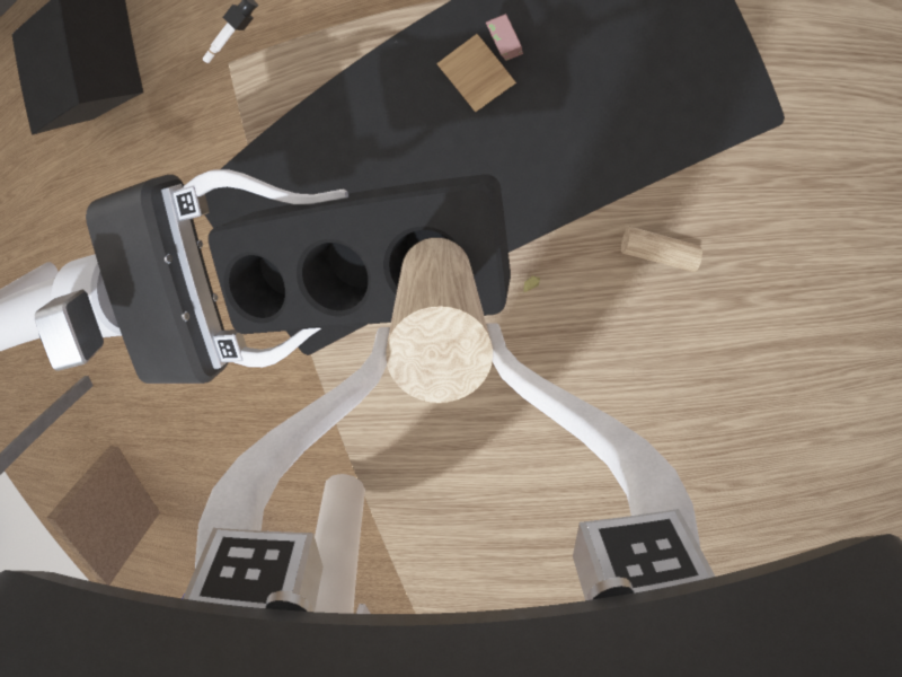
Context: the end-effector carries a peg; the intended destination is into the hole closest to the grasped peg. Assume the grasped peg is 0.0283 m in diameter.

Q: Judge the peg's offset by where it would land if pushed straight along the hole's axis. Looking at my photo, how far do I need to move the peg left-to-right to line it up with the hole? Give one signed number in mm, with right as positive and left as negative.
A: -6 mm
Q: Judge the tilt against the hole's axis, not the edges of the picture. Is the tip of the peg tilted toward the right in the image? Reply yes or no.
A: no
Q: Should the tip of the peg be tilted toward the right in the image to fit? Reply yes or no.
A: yes
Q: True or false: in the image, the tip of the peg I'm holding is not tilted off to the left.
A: False
